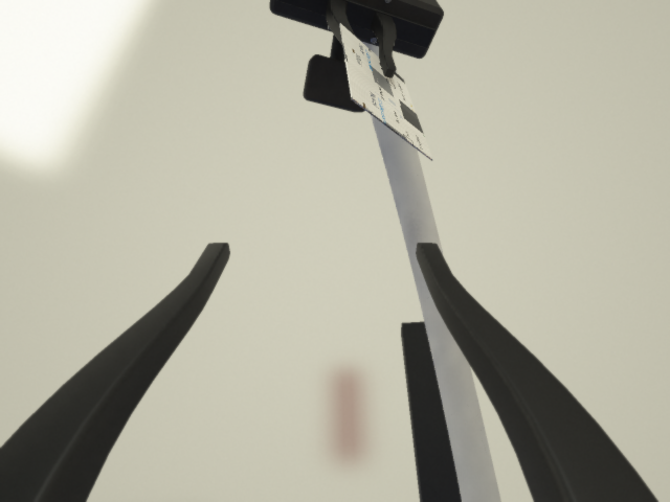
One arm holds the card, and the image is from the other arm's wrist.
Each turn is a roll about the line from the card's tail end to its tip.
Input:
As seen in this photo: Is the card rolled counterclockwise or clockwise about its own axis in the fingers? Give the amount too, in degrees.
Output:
clockwise, 22°
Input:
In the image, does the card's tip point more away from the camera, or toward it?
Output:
toward
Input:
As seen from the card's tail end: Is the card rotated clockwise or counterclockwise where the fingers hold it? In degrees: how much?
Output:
counterclockwise, 22°
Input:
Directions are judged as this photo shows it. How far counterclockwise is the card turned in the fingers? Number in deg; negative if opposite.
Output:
-22
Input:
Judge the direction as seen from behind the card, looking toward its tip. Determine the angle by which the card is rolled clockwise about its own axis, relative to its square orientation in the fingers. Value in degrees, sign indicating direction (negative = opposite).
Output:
-22
